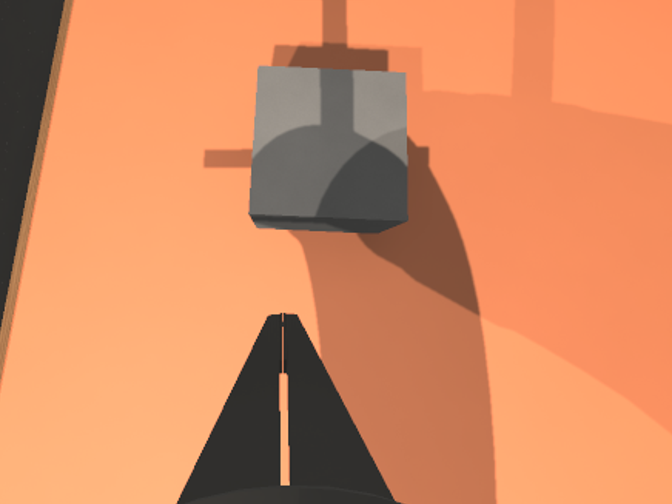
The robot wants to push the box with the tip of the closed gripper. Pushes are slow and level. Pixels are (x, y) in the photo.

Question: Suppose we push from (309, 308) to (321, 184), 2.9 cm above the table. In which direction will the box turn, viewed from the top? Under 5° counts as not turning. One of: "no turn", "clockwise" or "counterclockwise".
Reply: no turn
